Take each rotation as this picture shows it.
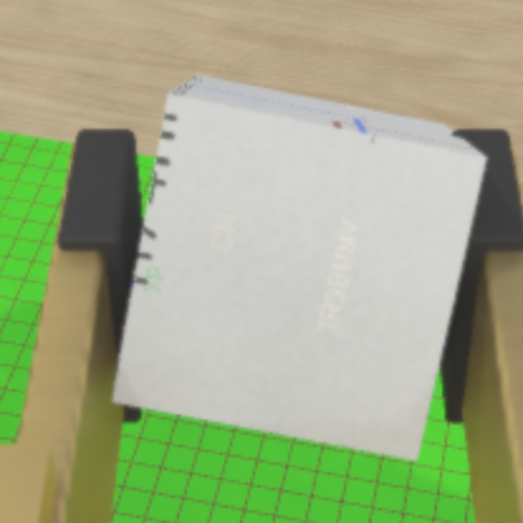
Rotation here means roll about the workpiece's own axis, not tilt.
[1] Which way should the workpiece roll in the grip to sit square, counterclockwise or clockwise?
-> counterclockwise
